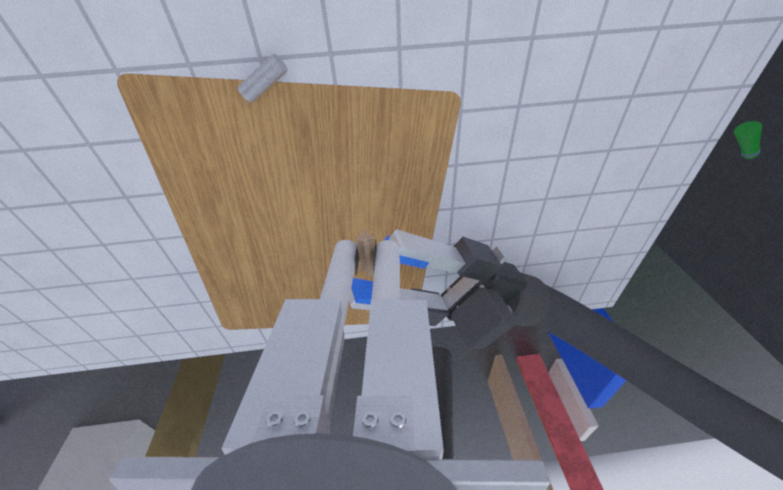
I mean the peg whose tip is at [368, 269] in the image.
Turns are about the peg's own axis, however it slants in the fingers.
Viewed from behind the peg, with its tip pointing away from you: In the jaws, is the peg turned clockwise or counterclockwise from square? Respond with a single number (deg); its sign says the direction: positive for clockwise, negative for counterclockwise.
-13

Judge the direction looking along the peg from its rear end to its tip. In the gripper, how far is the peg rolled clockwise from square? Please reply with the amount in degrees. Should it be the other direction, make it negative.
-13

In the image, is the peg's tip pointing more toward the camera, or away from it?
Away

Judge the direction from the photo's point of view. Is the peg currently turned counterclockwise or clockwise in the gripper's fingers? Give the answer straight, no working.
Counterclockwise
